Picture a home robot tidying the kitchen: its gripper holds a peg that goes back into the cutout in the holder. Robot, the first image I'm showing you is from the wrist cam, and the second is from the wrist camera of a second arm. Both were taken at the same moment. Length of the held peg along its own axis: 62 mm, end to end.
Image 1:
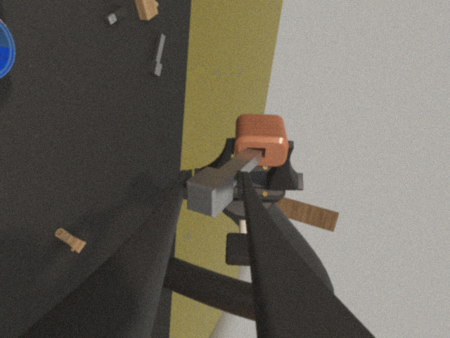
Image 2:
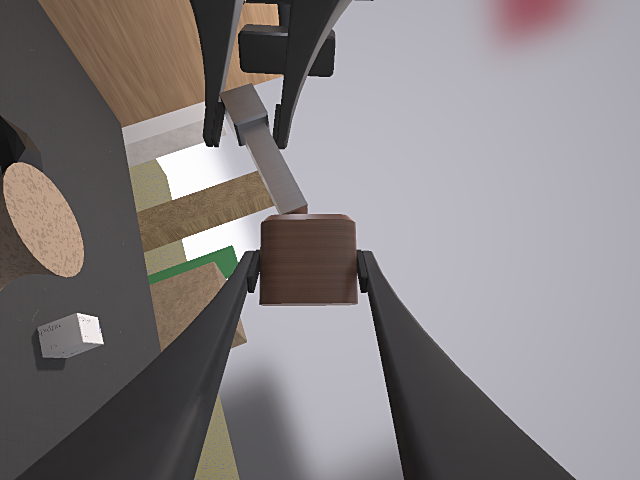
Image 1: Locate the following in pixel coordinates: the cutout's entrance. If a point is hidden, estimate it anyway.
(255, 152)
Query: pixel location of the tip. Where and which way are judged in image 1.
(253, 154)
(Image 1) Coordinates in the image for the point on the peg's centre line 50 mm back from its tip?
(212, 188)
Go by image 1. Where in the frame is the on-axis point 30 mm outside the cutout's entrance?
(257, 187)
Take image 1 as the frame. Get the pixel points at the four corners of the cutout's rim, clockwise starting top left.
(246, 147), (265, 148), (264, 158), (246, 157)
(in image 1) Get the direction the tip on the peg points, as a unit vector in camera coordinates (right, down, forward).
[0.45, -0.35, 0.82]
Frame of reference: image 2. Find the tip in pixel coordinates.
(295, 214)
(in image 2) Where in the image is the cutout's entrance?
(299, 221)
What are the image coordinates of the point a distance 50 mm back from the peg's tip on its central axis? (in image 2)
(247, 118)
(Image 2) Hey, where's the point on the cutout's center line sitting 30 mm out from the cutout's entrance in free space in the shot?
(299, 142)
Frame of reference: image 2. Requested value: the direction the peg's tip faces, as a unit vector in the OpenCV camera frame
[0.42, 0.81, -0.41]
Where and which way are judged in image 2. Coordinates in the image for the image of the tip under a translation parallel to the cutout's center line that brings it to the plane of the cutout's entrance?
(295, 221)
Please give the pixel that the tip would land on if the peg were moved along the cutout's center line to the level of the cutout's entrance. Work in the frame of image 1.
(253, 151)
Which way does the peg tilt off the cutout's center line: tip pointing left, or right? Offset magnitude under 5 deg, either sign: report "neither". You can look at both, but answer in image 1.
Right
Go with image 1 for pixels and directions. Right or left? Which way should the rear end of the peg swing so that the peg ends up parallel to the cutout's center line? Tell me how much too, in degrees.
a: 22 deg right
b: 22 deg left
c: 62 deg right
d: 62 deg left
a
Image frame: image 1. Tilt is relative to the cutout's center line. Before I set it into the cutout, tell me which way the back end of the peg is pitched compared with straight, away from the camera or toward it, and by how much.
Toward the camera by 18°
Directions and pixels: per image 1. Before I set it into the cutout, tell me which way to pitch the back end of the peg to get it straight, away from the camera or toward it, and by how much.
Away from the camera by 18°
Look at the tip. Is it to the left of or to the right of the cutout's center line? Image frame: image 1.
Left
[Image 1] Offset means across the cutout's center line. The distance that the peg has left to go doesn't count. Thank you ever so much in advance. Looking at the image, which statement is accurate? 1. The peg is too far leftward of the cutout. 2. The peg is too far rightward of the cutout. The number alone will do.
1
